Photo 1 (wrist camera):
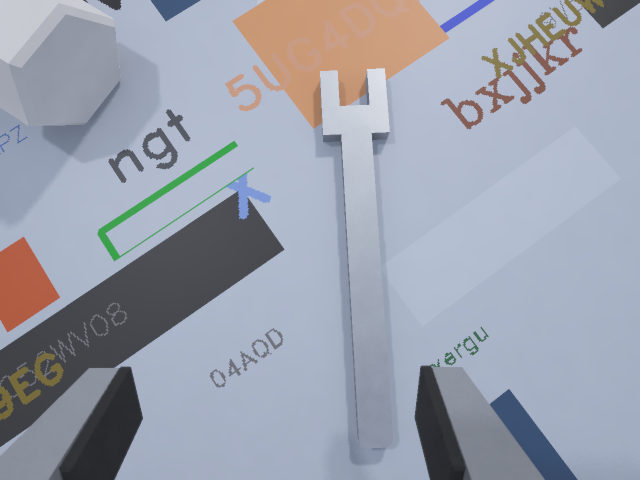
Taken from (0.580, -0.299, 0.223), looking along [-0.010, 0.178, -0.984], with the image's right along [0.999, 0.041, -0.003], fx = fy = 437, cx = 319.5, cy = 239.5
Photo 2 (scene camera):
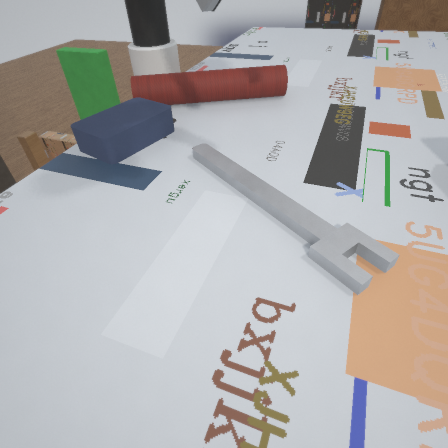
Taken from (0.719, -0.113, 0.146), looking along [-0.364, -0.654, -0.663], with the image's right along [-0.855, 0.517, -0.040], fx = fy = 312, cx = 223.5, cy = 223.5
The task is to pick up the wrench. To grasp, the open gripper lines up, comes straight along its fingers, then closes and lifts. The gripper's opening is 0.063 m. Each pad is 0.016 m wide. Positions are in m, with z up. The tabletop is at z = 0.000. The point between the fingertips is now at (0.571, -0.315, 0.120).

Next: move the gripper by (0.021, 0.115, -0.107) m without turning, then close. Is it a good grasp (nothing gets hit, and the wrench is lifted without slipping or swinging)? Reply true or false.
false

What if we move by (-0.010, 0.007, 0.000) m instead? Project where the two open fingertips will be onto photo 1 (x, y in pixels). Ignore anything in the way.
(99, 359) and (374, 358)

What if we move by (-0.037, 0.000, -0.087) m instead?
(136, 354) and (285, 354)

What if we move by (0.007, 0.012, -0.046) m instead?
(221, 334) and (409, 333)

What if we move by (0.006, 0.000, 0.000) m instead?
(163, 393) and (442, 392)

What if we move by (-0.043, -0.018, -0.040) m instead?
(45, 424) and (248, 424)

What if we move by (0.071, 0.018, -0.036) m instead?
(418, 323) and (620, 322)

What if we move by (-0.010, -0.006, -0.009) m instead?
(110, 409) and (367, 408)
